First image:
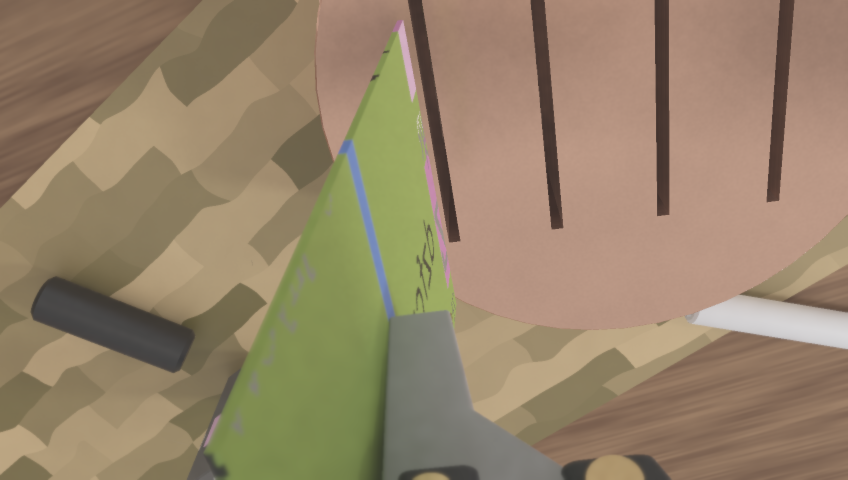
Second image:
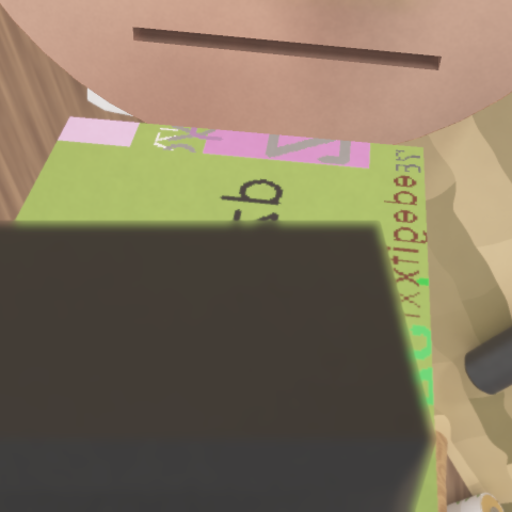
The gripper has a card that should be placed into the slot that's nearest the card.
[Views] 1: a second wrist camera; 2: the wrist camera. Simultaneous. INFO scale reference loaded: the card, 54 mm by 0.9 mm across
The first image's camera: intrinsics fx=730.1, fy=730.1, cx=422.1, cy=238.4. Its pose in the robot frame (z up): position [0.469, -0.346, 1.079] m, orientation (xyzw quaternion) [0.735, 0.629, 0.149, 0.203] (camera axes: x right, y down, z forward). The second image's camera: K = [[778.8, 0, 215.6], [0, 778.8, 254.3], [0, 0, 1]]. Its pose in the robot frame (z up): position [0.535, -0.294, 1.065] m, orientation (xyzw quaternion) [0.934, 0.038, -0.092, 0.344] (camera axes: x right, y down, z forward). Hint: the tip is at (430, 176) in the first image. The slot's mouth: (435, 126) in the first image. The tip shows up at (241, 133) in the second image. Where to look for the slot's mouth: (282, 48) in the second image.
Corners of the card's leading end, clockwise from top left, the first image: (399, 29), (404, 28), (455, 297), (450, 297)
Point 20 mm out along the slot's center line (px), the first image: (433, 164)
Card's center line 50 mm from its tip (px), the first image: (393, 375)
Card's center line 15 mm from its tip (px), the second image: (226, 195)
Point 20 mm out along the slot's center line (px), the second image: (265, 102)
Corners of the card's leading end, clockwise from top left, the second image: (79, 116), (413, 145), (412, 150), (79, 121)
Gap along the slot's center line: 3.00 cm
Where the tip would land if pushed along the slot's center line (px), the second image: (270, 47)
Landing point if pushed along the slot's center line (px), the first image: (433, 117)

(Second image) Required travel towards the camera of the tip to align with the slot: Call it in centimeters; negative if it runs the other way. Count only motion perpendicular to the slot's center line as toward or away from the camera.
0.05

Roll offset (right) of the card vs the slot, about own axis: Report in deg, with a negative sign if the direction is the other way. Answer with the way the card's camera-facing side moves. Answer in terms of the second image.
0

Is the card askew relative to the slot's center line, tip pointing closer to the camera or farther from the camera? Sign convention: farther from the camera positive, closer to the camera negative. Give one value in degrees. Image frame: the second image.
-3

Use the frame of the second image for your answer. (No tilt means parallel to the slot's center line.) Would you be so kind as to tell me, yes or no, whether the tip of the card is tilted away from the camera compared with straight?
No

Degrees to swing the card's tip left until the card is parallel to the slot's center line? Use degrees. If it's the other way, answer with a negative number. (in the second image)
-3

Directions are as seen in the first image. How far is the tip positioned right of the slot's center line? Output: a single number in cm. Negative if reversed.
-0.05

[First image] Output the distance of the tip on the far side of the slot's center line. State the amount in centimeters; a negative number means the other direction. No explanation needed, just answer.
-0.20
